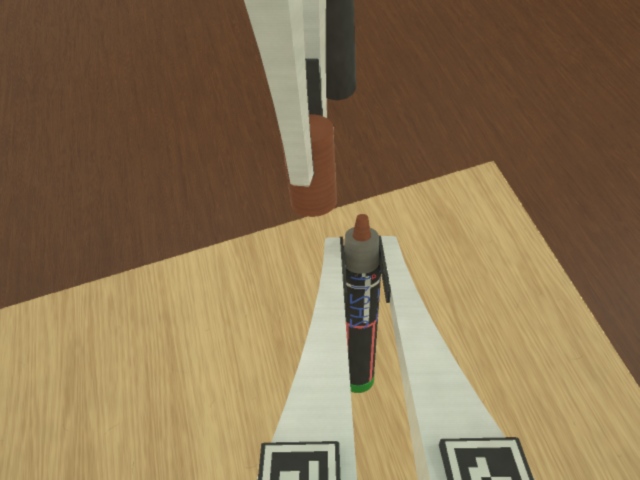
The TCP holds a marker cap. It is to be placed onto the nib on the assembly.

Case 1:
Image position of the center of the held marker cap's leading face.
(314, 201)

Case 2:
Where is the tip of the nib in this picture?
(362, 217)

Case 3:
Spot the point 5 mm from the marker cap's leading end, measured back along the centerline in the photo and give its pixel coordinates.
(312, 190)

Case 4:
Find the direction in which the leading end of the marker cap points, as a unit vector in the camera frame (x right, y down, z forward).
[0.07, 0.70, 0.71]

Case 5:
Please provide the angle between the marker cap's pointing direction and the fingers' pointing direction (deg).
0°

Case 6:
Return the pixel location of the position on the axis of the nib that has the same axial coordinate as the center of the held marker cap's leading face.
(362, 210)

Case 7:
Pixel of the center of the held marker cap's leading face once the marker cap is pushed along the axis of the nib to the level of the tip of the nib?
(314, 208)

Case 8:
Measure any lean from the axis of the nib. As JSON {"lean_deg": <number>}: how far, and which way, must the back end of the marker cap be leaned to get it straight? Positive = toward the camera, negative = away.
{"lean_deg": -8}

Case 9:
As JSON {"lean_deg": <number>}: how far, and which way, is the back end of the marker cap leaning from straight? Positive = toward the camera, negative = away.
{"lean_deg": 8}

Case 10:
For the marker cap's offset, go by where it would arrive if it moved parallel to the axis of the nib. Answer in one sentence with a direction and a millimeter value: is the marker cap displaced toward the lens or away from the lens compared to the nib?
It is displaced 5.6 mm away from the lens.

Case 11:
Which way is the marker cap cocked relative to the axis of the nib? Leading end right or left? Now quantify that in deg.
Right, 2°

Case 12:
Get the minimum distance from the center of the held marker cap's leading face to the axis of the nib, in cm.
1.75 cm

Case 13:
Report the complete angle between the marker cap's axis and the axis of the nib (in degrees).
9°
